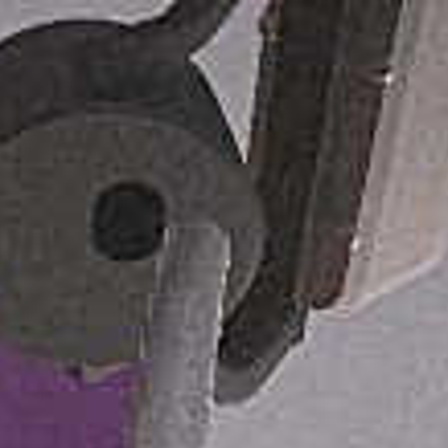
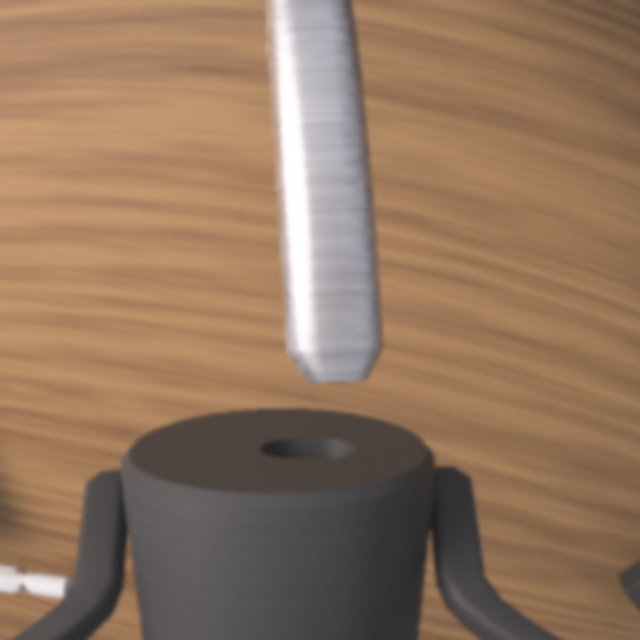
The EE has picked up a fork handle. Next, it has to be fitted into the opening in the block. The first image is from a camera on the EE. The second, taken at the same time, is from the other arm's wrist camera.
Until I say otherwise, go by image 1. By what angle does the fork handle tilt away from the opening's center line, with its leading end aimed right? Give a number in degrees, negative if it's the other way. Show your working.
Leading end at (196, 241)
30 mm back along its center line: (174, 375)
If it were straight, that would be at (234, 370)
The difference has a component of 59.1 px left
At about 8.99 px/mm, that's 59.1 / 8.99 = 6.6 mm
Its tail end leans asin(6.6 / 30) = 13° that way, so its leading end points right
=> 13
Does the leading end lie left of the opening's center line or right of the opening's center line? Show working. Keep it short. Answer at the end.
Leading end at (196, 241), opening at (128, 222)
Gap along the axis ≈ 11.0 mm
Pushed straight in, it lands at (184, 203)
Its miss has a component of 59.2 px right
Scale that way ≈ 7.39 px/mm
Offset = 59.2 / 7.39 = 8.0 mm
=> right
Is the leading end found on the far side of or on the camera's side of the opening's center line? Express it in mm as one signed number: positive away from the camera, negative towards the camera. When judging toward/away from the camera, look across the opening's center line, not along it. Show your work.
Image 1: leading end at (196, 241), opening at (128, 222)
Image 2: leading end at (337, 381), opening at (308, 448)
Let g be the gap along the axis, d the offset away from image 1's camera, and s the offset to the right in image 1
s ≈ 8.0 mm
In image 1 it looks 4.1 mm out along the axis: 0.5 g + 0.87 d - 0.04 s = 4.1
In image 2 it looks 8.4 mm out along the axis: 0.96 g - 0.09 d - 0.27 s = 8.4
Solving: g = 10.9 mm, d = -1.2 mm
=> -1.2
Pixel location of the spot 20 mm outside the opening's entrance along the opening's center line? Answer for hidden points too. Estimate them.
(145, 295)
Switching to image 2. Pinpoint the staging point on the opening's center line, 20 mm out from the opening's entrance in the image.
(308, 306)
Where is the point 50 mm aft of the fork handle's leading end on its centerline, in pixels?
(312, 33)
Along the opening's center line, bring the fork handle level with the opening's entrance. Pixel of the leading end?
(335, 464)
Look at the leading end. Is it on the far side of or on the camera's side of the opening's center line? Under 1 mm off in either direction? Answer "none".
camera's side
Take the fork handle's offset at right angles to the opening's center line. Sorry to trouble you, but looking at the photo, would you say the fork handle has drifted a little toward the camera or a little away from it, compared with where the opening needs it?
toward
